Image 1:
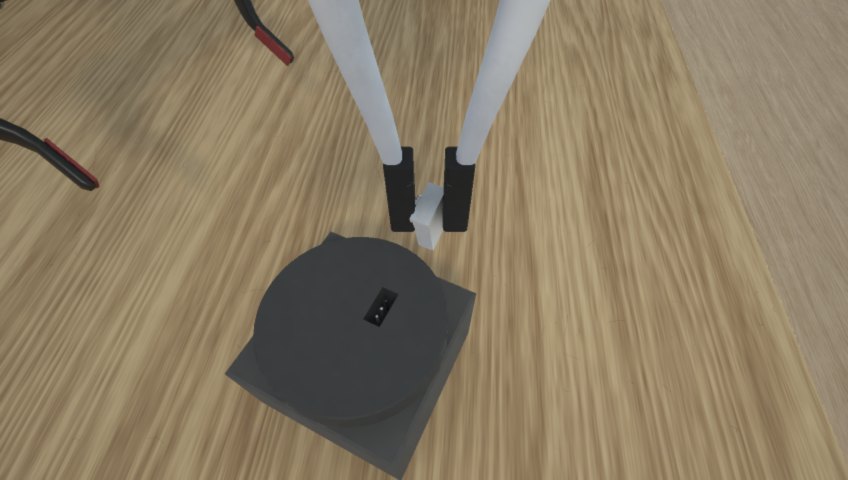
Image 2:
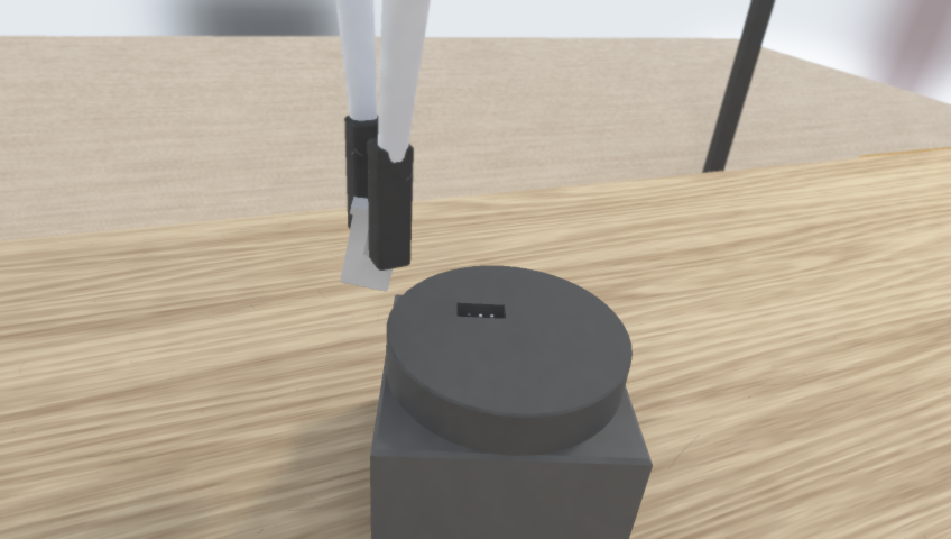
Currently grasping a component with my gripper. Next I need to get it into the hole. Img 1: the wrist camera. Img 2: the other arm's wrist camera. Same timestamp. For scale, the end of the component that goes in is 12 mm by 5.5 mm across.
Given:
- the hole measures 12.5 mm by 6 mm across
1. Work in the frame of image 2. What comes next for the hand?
Swing the component's back end 11 deg left, pivoting on its tip. Move the component 30.0 mm right and 4.6 mm towards the camera. Then push it straight in.

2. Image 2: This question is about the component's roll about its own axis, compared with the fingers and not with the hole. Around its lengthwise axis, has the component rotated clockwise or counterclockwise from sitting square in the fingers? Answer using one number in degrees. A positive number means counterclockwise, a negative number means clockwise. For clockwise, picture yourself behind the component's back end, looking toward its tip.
-25

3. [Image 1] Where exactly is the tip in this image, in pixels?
[433, 233]

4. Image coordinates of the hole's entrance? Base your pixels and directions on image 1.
[381, 306]

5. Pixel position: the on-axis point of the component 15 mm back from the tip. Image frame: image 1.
[429, 213]

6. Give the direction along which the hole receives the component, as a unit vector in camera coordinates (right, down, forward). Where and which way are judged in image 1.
[0.00, 0.56, 0.83]

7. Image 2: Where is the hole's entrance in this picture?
[481, 310]

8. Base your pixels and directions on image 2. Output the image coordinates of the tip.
[364, 281]

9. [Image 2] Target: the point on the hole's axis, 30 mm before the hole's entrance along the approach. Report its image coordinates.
[491, 204]

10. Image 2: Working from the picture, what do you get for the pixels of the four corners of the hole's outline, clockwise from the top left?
[456, 302], [504, 305], [506, 318], [456, 316]

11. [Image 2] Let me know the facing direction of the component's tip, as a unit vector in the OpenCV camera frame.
[-0.27, 0.83, 0.48]

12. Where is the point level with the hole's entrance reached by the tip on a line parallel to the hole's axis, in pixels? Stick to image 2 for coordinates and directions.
[365, 296]

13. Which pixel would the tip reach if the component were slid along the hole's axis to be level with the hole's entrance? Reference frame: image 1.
[433, 240]
